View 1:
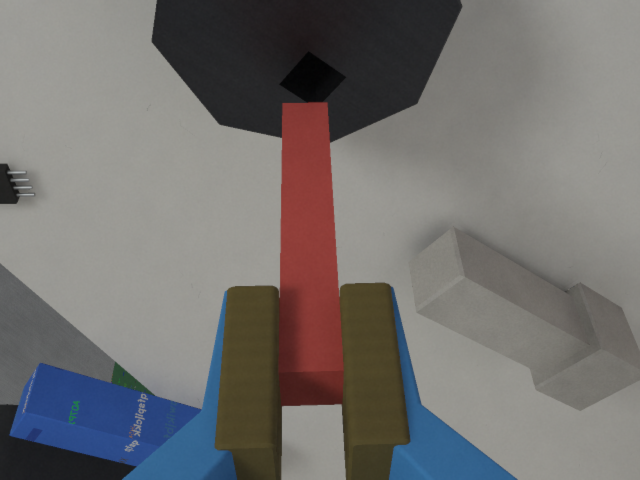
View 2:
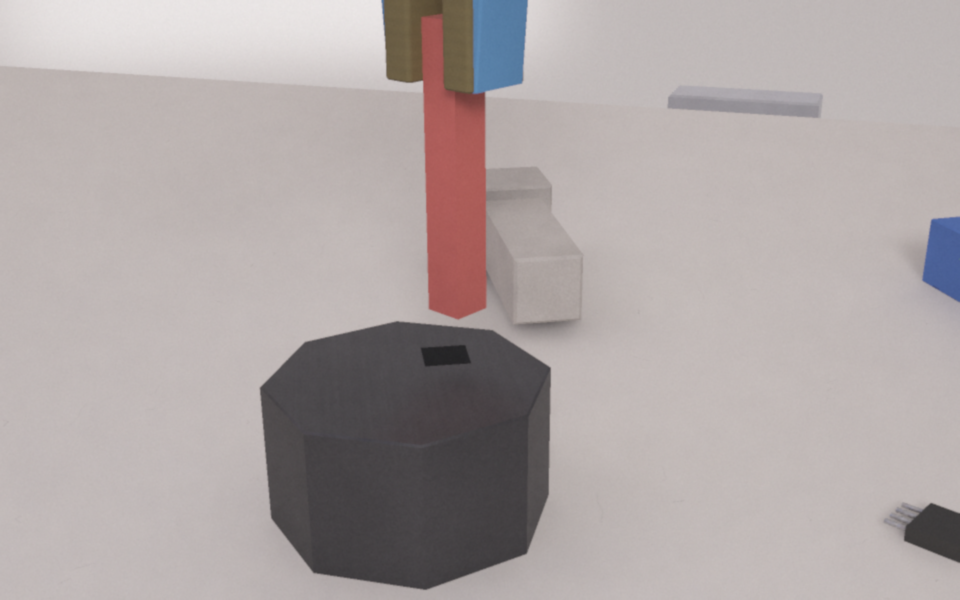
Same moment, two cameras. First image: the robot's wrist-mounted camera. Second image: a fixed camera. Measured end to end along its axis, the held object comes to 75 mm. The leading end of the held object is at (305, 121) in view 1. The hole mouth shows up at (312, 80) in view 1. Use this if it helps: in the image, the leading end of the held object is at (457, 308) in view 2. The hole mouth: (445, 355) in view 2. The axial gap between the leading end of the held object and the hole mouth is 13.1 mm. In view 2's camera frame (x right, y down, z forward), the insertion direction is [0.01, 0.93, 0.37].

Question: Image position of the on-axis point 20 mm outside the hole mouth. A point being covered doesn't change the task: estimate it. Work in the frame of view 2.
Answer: (444, 285)
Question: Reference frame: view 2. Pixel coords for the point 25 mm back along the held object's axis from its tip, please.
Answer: (456, 217)
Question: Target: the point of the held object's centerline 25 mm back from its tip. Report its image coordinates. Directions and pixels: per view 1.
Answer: (306, 190)
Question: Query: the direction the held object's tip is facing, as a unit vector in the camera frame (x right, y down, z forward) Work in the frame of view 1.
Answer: [-0.03, -0.72, 0.69]
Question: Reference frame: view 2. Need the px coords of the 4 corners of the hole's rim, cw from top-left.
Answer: (420, 347), (465, 344), (471, 363), (424, 366)
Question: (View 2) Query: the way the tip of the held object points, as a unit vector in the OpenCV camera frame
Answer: [0.01, 0.93, 0.37]
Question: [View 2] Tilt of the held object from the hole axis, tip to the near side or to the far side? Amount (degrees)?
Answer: 0.0°
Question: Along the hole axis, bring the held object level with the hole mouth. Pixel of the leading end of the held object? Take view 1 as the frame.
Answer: (304, 89)
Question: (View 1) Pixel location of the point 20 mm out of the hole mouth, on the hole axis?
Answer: (314, 129)
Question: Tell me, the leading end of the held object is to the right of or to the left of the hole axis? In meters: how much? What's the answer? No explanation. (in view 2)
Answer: 0.0034 m right
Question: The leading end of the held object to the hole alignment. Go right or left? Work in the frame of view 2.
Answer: left
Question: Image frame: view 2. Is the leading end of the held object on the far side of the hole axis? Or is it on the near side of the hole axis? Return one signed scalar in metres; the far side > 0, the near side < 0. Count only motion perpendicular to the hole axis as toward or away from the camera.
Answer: +0.0005
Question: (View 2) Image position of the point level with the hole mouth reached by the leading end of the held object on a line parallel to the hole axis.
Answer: (458, 354)
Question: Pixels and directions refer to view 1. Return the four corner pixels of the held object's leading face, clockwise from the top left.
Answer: (282, 103), (327, 102), (327, 138), (284, 138)
